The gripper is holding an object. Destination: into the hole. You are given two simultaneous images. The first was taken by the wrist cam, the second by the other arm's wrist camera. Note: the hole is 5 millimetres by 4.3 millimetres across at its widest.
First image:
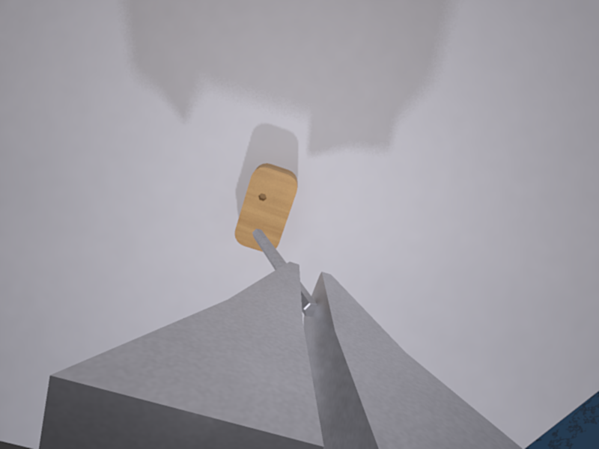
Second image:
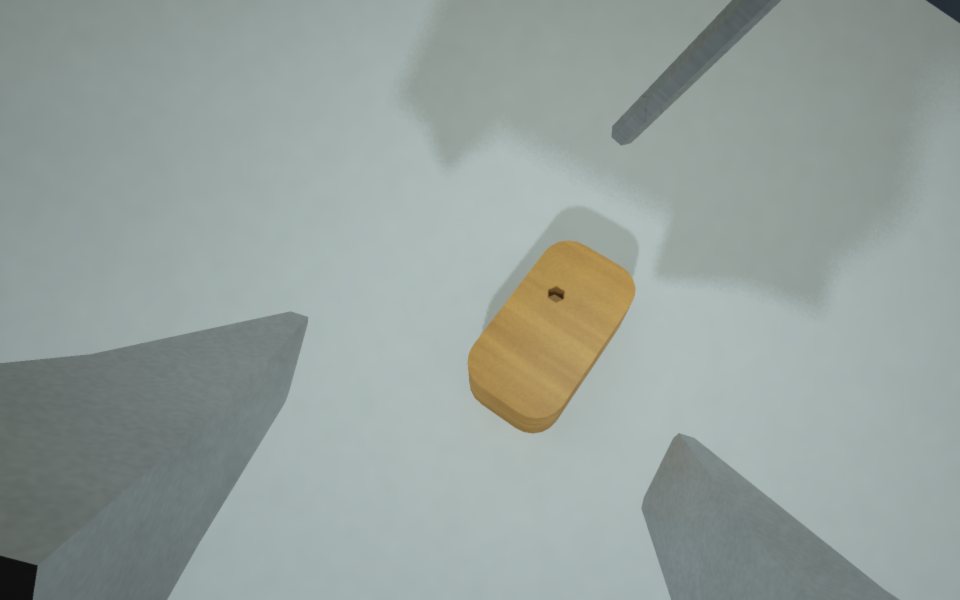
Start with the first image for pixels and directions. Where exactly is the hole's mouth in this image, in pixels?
(262, 197)

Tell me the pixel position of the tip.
(257, 233)

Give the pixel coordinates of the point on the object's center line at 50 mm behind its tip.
(297, 290)

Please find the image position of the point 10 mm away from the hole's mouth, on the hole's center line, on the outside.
(260, 201)

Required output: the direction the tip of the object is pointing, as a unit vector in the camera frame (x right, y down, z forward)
[-0.35, -0.32, 0.88]

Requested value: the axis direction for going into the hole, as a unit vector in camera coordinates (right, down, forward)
[0.00, -0.30, 0.95]

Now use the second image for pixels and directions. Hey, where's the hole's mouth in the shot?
(556, 293)

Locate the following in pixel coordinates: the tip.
(620, 135)

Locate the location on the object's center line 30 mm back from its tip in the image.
(733, 23)

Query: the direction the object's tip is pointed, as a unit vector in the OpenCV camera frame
[-0.31, 0.27, 0.91]

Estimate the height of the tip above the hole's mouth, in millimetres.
69 mm

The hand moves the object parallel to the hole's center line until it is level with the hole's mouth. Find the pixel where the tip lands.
(573, 296)

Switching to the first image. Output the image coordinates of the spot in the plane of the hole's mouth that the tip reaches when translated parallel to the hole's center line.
(270, 196)

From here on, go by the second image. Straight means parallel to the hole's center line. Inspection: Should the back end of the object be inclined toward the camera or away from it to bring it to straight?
The back end should be inclined 2.3° away from the camera.

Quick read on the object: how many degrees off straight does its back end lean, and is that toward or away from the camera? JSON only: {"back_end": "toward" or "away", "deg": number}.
{"back_end": "toward", "deg": 2.3}

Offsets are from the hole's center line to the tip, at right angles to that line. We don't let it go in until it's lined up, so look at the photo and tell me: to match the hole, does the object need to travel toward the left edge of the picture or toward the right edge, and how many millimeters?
Toward the left edge, 5 mm

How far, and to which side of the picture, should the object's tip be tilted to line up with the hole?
20.2° to the right

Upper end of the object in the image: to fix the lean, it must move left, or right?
left

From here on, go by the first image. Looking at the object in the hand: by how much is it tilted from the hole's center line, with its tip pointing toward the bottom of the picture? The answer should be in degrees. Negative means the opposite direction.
-2.1

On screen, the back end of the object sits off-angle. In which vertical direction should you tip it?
Up
